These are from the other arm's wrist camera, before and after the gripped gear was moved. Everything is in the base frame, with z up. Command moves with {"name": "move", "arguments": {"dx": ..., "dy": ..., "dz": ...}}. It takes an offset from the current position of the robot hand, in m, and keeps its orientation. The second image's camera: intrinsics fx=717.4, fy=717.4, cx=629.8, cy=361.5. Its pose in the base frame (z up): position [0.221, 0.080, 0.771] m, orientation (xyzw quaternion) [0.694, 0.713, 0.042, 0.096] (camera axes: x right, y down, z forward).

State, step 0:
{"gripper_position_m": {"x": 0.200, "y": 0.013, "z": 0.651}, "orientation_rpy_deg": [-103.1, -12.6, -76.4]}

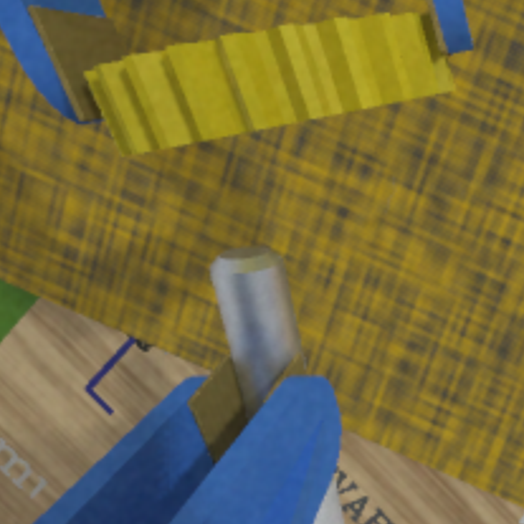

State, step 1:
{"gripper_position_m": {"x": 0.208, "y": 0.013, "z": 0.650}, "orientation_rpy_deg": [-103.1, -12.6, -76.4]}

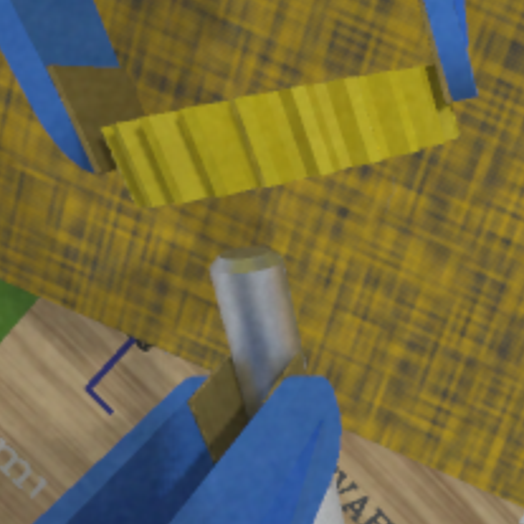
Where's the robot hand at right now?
{"x": 0.208, "y": 0.013, "z": 0.650}
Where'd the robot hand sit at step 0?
{"x": 0.200, "y": 0.013, "z": 0.651}
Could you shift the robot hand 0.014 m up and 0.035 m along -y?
{"name": "move", "arguments": {"dx": 0.000, "dy": -0.035, "dz": 0.014}}
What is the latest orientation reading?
[-103.1, -12.6, -76.4]
